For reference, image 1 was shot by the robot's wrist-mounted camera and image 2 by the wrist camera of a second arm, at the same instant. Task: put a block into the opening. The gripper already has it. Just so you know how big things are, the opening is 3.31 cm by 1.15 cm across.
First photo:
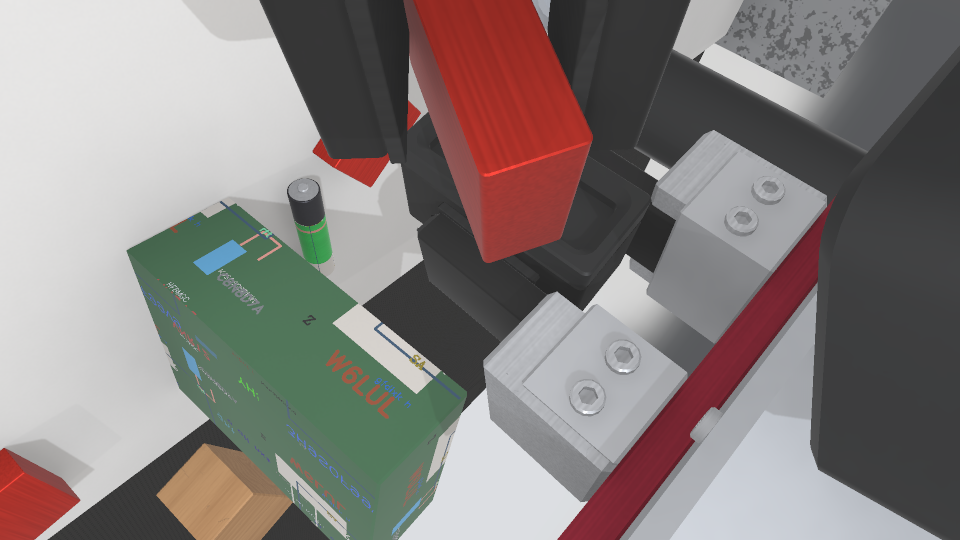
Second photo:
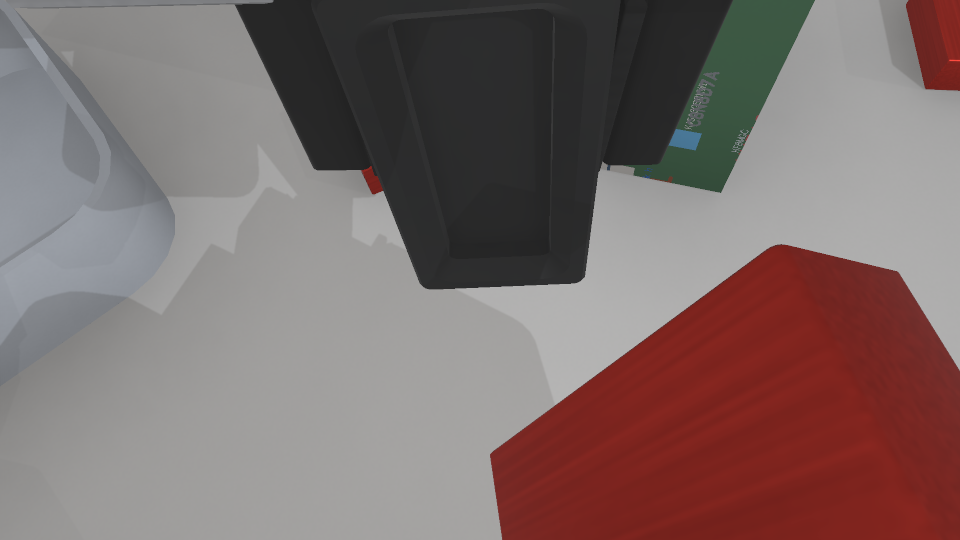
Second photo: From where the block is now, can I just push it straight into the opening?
No. Tilt the block's back end 8 degrees to the left and 4 degrees away from the viewer, pivoting on its leading end. Roll it 32 degrees anticlockwise, as seen from its back end. Shift the block 12 mm to the left. Then slide it straight in.
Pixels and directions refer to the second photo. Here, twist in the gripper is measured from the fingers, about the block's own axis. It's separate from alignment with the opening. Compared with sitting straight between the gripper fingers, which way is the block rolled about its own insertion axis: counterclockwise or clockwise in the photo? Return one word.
counterclockwise
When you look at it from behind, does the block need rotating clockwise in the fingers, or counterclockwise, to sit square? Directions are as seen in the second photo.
clockwise
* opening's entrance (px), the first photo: (521, 168)
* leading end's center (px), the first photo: (482, 144)
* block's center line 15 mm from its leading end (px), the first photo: (480, 78)
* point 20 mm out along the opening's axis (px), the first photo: (531, 84)
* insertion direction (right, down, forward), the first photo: [-0.01, 0.44, 0.90]
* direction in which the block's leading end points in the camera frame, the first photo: [0.02, 0.29, 0.96]
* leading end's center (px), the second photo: (651, 381)
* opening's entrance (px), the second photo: (488, 185)
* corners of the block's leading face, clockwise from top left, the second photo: (486, 454), (776, 239), (903, 270), (585, 455)
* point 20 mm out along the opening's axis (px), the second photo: (490, 406)
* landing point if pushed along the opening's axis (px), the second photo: (621, 173)
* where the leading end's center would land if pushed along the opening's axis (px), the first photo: (480, 216)
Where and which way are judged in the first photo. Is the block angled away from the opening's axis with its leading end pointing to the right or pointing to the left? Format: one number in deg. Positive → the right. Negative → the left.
1
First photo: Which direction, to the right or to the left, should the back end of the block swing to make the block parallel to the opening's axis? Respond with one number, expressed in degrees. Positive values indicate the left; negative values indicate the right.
-1
